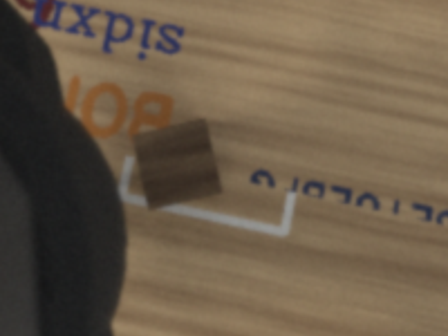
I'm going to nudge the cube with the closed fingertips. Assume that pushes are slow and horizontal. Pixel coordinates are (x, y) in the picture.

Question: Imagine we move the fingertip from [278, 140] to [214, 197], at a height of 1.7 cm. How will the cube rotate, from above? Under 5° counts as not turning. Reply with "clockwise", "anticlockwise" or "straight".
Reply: clockwise
